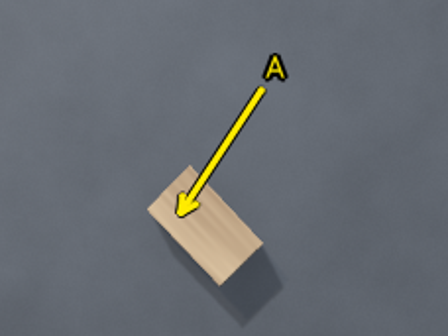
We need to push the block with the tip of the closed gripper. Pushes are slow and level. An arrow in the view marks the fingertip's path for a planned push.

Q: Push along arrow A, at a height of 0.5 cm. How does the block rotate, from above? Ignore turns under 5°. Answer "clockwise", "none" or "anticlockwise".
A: anticlockwise
